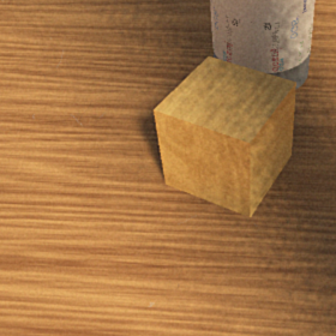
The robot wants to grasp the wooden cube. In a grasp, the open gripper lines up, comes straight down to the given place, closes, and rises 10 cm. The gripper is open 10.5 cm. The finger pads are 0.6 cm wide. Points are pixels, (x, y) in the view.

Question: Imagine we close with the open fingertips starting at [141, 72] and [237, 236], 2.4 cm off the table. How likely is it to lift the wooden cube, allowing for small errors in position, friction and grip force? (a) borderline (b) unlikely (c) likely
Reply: b
